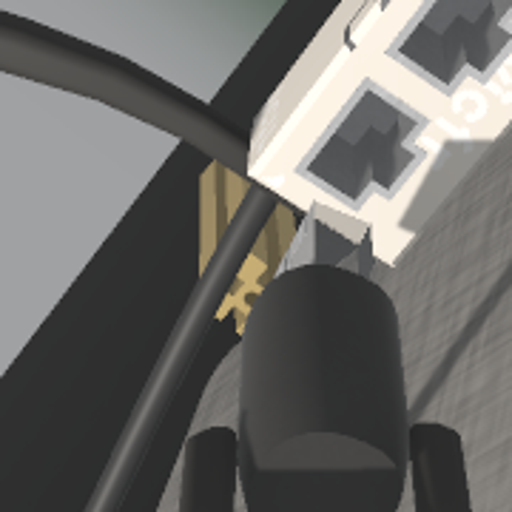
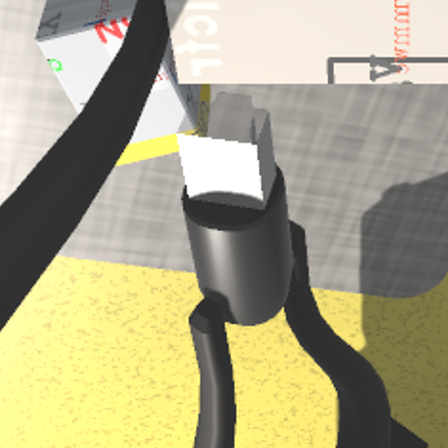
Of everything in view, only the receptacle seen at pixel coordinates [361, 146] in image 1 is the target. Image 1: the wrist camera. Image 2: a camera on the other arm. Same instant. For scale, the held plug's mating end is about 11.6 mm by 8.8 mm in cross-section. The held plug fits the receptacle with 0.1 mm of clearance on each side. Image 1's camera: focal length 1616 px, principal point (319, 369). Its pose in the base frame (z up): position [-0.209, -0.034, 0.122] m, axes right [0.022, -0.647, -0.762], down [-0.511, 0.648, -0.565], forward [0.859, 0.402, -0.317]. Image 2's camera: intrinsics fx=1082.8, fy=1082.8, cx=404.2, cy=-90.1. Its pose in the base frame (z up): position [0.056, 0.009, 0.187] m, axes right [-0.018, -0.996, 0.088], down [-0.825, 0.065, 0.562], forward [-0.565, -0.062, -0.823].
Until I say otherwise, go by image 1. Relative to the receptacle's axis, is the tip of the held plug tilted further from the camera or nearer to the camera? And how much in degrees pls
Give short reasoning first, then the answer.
If it were straight, the held plug would be seen about 28° from end-on
It's seen about 29° from end-on
Its rear end leans 29 - 28 = 1° further from the camera, so its tip points nearer to the camera
Answer: Nearer, 1°

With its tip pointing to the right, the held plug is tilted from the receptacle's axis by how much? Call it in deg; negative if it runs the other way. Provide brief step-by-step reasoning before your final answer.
Tip at (318, 254)
30 mm back along its center line: (322, 417)
If it were straight, that would be at (314, 412)
The difference has a component of 8.3 px to the right
At about 11.0 px/mm, that's 8.3 / 11.0 = 0.8 mm
Its rear end leans asin(0.8 / 30) = 2° that way, so its tip points to the left
Answer: -2

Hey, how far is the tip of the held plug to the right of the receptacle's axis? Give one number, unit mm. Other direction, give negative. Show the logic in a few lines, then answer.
Tip at (318, 254), receptacle at (361, 146)
Gap along the axis ≈ 14.3 mm
Pushed straight in, it lands at (320, 195)
Its miss has a component of 40.7 px to the left
Scale that way ≈ 8.86 px/mm
Offset = 40.7 / 8.86 = 4.6 mm
Answer: -4.6

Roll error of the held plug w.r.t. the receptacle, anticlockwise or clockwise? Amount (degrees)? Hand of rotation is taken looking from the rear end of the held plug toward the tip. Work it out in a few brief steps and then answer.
Across its tip, its midline runs from (281, 239) to (355, 269)
Matched to the receptacle, that would run from (284, 234) to (352, 275)
So it's rolled about 10° anticlockwise
Answer: Anticlockwise, 10°

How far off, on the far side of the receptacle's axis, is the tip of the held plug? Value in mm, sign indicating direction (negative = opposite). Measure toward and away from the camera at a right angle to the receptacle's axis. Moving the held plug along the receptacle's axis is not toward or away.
6.1

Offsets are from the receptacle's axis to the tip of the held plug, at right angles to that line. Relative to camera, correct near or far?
Near
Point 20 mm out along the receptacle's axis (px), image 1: (363, 228)
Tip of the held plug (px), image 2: (223, 120)
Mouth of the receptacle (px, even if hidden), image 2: (269, 45)
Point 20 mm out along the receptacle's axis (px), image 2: (279, 146)
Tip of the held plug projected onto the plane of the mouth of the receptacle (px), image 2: (212, 46)

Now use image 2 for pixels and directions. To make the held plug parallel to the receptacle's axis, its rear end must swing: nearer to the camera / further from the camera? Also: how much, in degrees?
Nearer, 2°

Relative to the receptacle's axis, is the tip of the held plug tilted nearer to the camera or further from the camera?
Nearer
